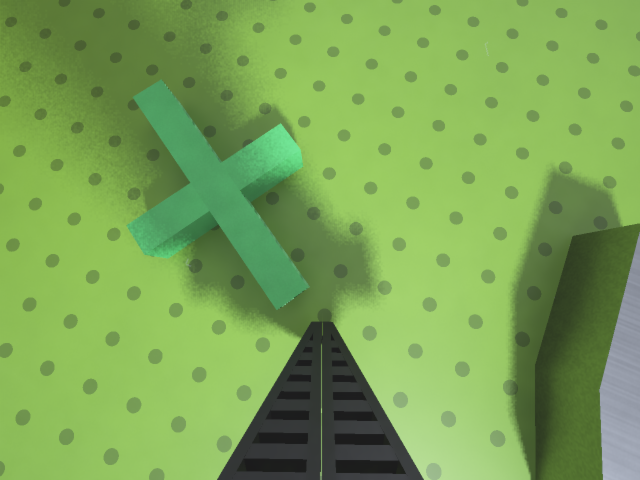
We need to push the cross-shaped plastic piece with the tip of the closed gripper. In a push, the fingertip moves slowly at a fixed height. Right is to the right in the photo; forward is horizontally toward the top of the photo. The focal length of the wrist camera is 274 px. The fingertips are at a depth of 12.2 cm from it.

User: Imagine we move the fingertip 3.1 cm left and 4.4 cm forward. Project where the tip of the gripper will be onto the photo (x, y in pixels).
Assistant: [255, 238]

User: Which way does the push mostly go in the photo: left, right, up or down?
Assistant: up

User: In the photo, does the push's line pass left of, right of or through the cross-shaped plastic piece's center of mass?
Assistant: Through it

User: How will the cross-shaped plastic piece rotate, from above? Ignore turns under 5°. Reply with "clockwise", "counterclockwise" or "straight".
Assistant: straight
